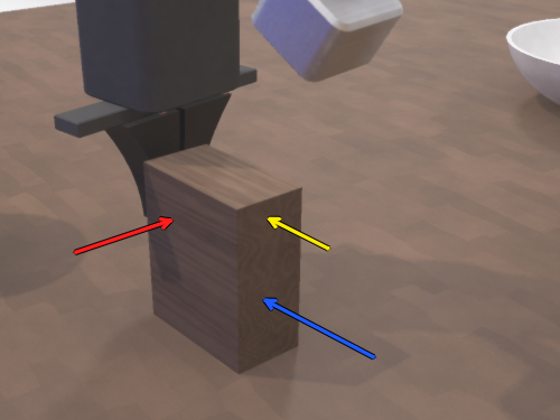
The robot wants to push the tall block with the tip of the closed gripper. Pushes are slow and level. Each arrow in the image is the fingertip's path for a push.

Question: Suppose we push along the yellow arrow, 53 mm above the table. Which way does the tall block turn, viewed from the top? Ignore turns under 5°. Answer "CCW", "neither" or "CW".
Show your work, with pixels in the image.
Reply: The push goes from (328, 248) to (269, 218).
In the image, it goes mostly left.
The center of mass is at (221, 255). Projected to the push's height, it's at (220, 212).
The push's line passes above the center of mass.
Pushing left, above the center of mass, turns it counterclockwise.
Answer: CCW
